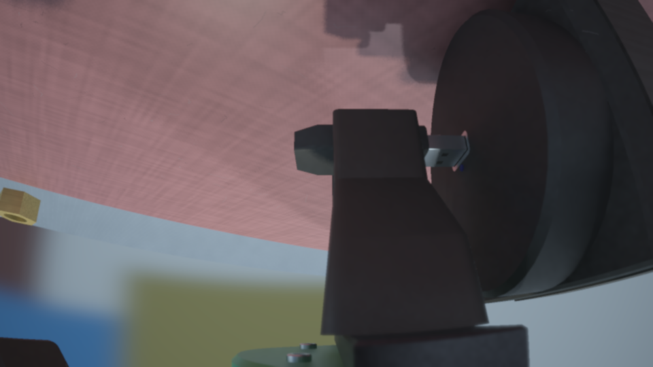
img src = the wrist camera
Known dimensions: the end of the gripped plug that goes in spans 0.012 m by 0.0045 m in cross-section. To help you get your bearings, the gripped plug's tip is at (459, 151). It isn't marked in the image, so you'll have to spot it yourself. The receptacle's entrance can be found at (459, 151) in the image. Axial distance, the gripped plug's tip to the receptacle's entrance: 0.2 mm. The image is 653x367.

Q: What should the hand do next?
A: It's lined up and straight, so guide it straight in.
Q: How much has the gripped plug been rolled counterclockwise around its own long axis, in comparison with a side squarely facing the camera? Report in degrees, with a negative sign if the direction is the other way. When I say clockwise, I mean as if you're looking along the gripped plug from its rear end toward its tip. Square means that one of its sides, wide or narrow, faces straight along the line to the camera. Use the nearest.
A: 27
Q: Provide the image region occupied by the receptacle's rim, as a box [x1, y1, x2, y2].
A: [451, 134, 468, 167]
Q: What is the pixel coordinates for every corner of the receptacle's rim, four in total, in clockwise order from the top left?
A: (465, 134), (468, 149), (454, 167), (451, 153)
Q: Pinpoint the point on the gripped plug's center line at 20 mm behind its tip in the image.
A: (393, 151)
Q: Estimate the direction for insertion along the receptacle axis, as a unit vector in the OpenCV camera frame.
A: [1.00, -0.01, 0.01]
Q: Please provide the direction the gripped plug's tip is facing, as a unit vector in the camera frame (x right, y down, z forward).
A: [1.00, -0.01, 0.01]
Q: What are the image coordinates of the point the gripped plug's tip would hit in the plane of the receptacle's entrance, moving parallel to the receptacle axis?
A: (459, 151)
